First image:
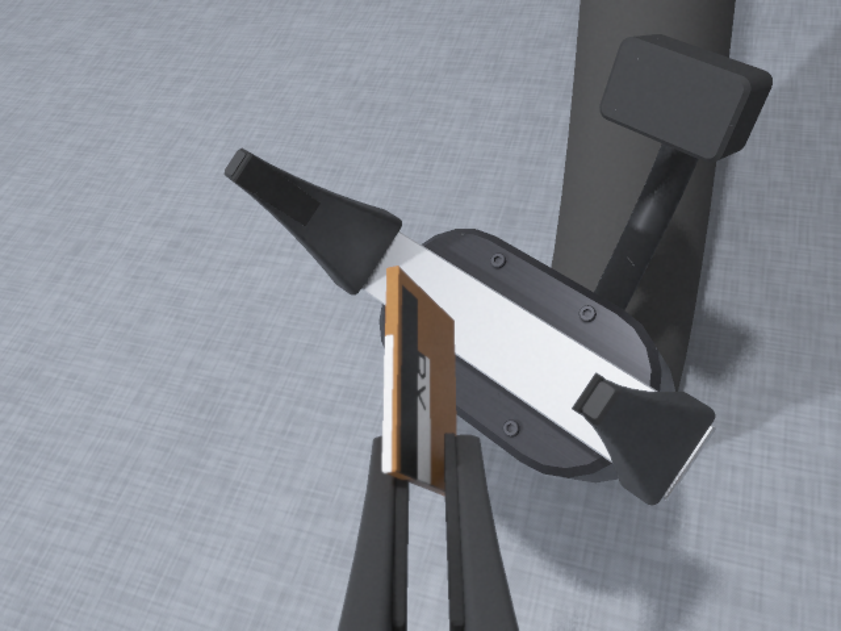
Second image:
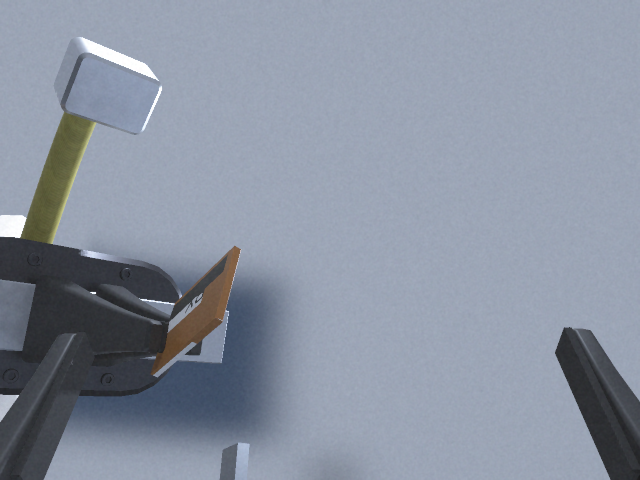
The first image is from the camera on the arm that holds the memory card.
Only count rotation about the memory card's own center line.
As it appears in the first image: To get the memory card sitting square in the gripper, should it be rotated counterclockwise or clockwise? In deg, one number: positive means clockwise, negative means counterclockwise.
+23.1
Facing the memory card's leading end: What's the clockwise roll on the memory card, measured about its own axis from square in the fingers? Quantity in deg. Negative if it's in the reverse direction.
+23.1
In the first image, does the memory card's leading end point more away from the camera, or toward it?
away
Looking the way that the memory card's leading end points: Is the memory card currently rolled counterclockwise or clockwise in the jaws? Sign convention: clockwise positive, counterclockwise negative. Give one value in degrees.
-23.1
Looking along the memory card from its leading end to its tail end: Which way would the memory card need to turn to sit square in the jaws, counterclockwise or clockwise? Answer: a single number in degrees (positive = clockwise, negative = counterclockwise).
-23.1
